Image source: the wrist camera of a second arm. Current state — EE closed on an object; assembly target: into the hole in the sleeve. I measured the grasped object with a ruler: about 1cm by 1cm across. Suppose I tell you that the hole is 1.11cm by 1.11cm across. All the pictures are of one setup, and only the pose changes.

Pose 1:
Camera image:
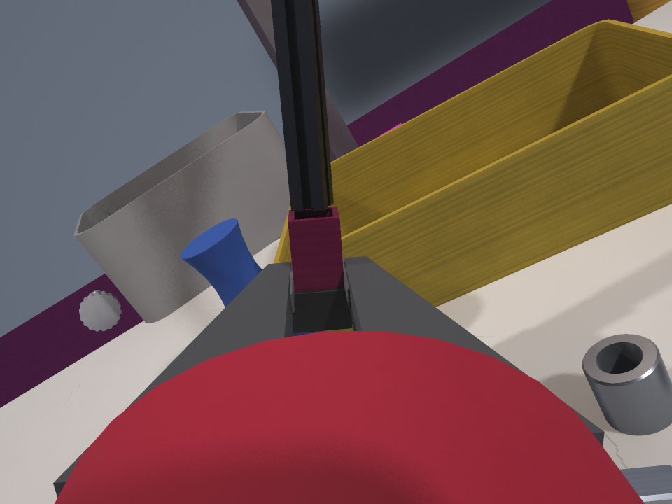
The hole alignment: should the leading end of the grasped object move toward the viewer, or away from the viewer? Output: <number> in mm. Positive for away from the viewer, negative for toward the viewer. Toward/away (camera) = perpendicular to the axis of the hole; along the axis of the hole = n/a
-1.4
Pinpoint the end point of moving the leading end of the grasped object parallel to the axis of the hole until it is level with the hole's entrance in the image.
(313, 212)
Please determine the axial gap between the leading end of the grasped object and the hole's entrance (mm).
1.7

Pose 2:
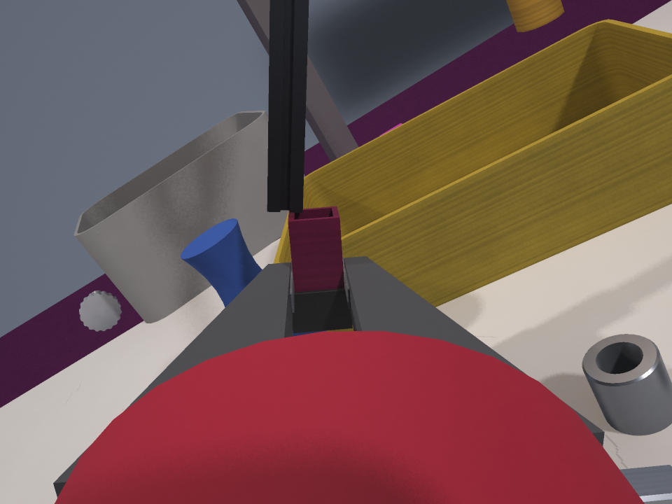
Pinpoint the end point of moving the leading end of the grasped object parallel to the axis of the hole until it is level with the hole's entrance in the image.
(285, 215)
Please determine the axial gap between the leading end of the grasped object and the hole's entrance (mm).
2.0

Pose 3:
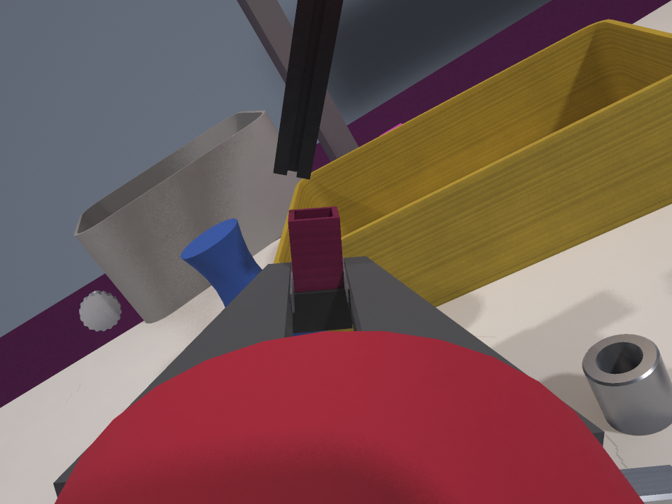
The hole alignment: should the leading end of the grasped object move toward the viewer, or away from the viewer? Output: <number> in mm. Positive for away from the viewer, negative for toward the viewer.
3.9
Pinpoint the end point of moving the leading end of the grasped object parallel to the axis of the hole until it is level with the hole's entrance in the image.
(297, 218)
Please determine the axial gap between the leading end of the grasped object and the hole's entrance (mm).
14.5

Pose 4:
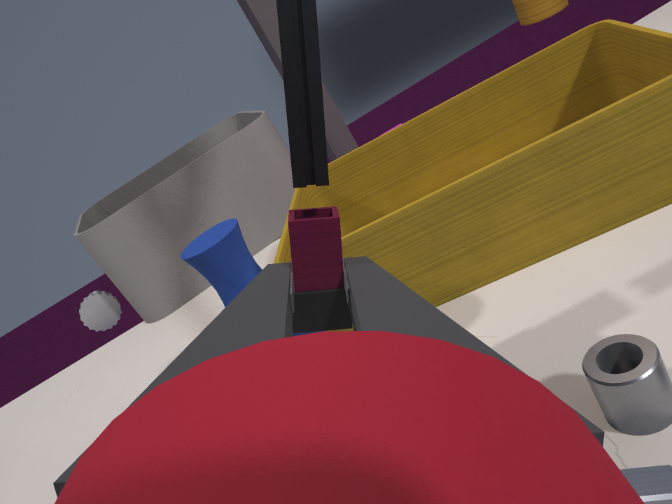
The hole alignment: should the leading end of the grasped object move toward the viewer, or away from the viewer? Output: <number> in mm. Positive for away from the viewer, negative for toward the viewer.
0.0
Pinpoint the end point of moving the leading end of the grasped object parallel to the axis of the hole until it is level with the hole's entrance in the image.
(313, 213)
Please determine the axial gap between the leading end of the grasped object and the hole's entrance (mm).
8.9

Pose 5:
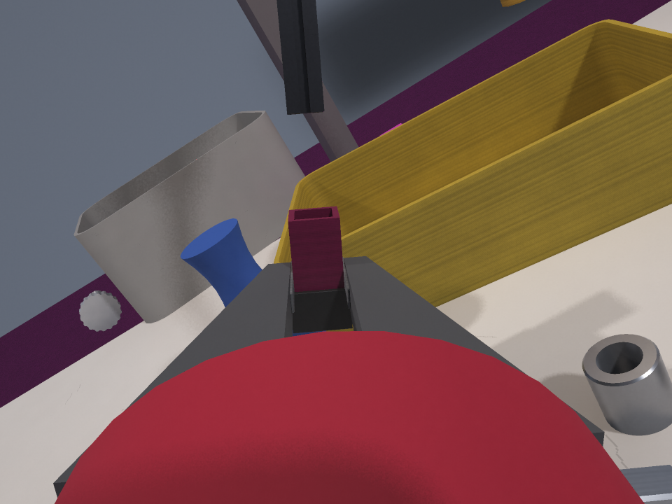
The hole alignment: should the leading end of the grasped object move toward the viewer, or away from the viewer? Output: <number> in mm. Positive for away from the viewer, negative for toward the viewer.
0.3
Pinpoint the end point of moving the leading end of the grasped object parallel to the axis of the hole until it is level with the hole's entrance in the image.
(313, 213)
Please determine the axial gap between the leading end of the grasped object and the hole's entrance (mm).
28.5

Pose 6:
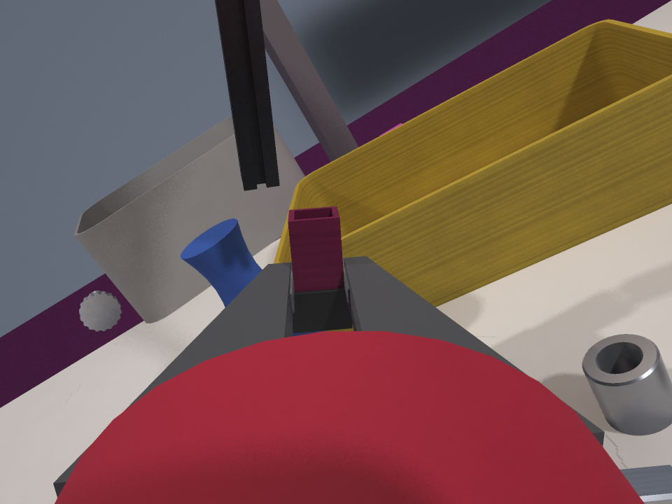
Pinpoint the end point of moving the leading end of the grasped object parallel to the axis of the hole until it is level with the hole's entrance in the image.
(263, 216)
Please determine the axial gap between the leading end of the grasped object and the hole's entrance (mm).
10.7

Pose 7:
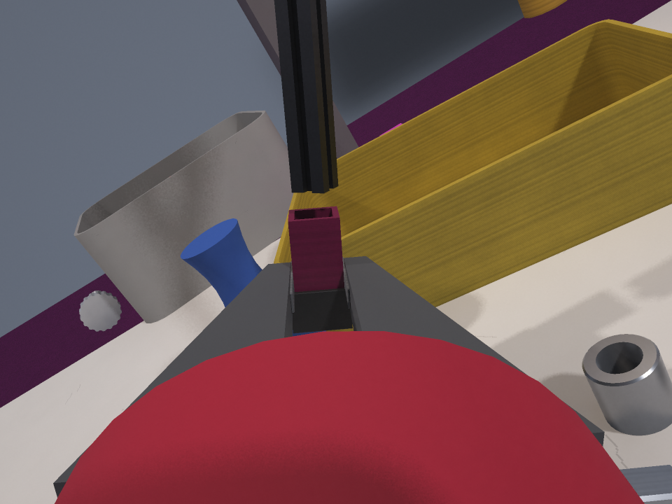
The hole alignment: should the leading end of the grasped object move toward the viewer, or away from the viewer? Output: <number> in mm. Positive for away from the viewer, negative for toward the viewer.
1.2
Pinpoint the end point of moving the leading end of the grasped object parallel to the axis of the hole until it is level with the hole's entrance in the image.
(317, 214)
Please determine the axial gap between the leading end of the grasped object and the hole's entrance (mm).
7.3

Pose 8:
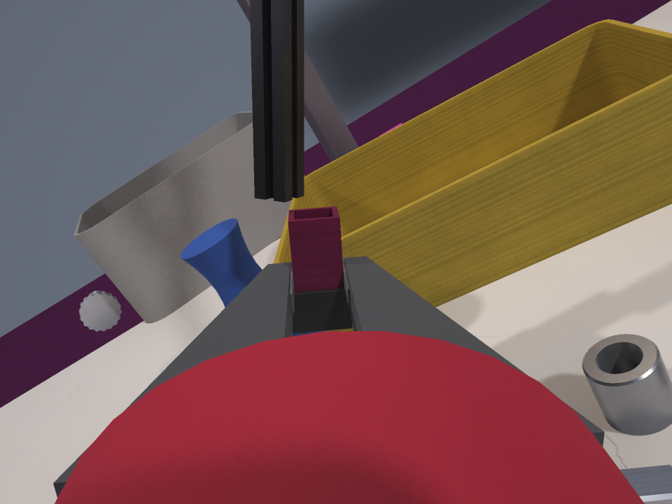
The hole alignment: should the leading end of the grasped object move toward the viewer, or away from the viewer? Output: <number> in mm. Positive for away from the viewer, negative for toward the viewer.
3.1
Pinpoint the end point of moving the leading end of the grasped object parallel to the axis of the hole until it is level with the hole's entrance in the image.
(281, 218)
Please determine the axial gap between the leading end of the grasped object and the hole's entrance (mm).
6.3
